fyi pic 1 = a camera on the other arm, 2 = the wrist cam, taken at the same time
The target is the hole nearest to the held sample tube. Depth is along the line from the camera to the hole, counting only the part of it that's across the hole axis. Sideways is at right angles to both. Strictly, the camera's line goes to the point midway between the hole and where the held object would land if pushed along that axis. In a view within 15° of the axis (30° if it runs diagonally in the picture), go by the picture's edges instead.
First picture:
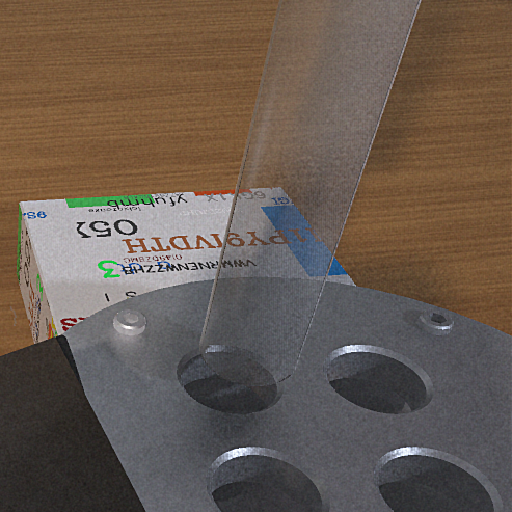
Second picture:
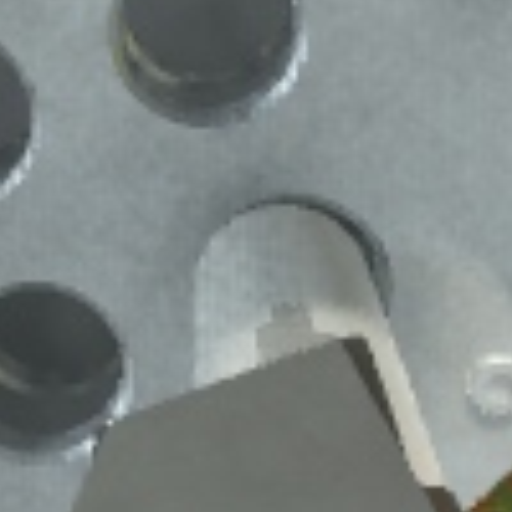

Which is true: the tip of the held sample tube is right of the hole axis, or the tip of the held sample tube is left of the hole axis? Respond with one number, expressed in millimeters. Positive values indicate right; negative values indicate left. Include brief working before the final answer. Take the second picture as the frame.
Tip at (281, 288), hole at (296, 289)
Gap along the axis ≈ 6.8 mm
Pushed straight in, it lands at (278, 272)
Its miss has a component of 18.0 px left
Scale that way ≈ 9.93 px/mm
Offset = 18.0 / 9.93 = 1.8 mm
Answer: -1.8
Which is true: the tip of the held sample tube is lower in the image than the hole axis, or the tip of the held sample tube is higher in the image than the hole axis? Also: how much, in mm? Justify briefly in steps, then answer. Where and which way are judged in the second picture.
Tip at (281, 288), hole at (296, 289)
Gap along the axis ≈ 6.8 mm
Pushed straight in, it lands at (278, 272)
Its miss has a component of 17.2 px up in the image
Scale that way ≈ 9.64 px/mm
Offset = 17.2 / 9.64 = 1.8 mm
Answer: higher, 1.8 mm
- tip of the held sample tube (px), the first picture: (246, 357)
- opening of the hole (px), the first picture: (229, 377)
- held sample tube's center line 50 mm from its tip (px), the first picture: (324, 82)
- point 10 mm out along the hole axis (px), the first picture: (241, 336)
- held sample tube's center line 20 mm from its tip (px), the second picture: (291, 342)
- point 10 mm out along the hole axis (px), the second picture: (301, 314)
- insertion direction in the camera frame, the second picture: [0.00, -0.37, 0.93]
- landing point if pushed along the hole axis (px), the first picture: (238, 386)
